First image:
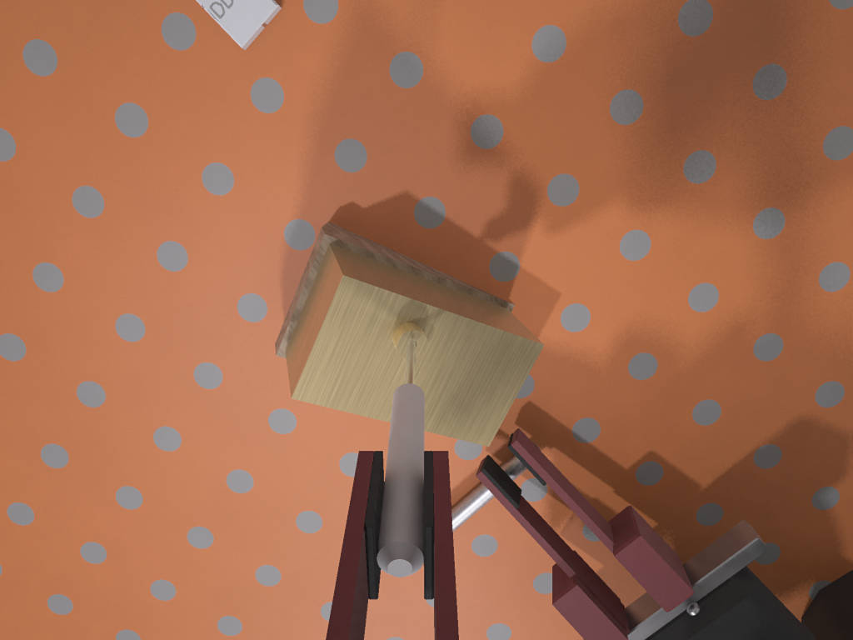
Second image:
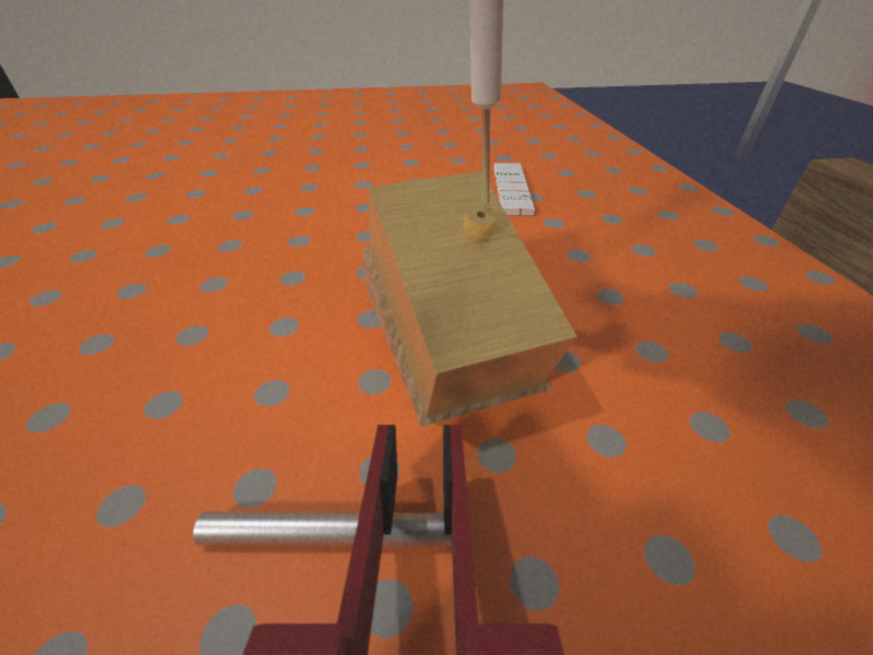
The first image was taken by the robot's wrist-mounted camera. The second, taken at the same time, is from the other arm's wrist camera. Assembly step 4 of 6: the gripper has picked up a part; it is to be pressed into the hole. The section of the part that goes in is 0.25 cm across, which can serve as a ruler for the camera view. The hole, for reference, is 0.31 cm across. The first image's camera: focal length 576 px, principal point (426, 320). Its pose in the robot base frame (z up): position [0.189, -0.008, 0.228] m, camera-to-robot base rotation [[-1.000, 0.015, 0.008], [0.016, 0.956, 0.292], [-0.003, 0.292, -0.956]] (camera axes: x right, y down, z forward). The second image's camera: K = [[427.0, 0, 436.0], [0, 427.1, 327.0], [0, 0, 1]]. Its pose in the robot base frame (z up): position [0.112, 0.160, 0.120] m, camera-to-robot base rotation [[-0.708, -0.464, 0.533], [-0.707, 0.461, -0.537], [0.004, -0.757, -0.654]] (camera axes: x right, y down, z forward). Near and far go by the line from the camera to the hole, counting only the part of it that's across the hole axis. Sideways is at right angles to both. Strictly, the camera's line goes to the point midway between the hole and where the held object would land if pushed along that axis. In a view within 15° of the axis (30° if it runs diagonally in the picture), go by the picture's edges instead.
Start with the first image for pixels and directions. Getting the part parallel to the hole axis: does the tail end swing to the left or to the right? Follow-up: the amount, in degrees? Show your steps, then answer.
Tip at (412, 338)
50 mm back along its center line: (407, 429)
If it were straight, that would be at (463, 426)
The difference has a component of 49.7 px to the left
At about 4.15 px/mm, that's 49.7 / 4.15 = 12.0 mm
Its tail end leans asin(12.0 / 50) = 14° that way, so its tip points to the right
So: 14° right
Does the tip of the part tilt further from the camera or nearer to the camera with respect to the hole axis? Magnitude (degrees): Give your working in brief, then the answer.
Tip at (412, 338)
50 mm back along its center line: (407, 429)
If it were straight, that would be at (463, 426)
The difference has a component of 21.5 px nearer to the camera
At about 3.29 px/mm, that's 21.5 / 3.29 = 6.5 mm
Its tail end leans asin(6.5 / 50) = 7° that way, so its tip points further from the camera
So: 7° further
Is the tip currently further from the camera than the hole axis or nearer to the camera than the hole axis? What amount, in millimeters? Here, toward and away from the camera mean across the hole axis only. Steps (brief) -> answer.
The first image: tip at (412, 338), hole at (412, 344)
The second image: tip at (485, 211), hole at (481, 214)
Let g be the gap along the axis, d the offset away from the first image's camera, and s the offset to the right in the first image
s ≈ 1.0 mm
In the first image it looks -1.7 mm out along the axis: 0.5 g + 0.86 d = -1.7
In the second image it looks 1.4 mm out along the axis: 0.75 g - 0.66 d - 0.08 s = 1.4
Solving: g = 0.2 mm, d = -2.1 mm
So: 2.1 mm nearer
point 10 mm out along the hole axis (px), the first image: (420, 359)
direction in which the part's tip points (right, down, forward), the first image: [0.00, -0.40, 0.92]
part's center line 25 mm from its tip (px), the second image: (485, 136)
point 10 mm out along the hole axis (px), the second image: (487, 190)
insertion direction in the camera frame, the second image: [-0.11, 0.53, 0.84]
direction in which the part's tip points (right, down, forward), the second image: [0.08, 0.70, 0.71]
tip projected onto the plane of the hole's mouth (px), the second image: (485, 211)
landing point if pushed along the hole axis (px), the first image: (411, 338)
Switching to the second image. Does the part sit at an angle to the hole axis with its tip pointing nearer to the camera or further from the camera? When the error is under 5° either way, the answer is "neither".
nearer
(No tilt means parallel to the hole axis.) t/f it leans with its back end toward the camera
false
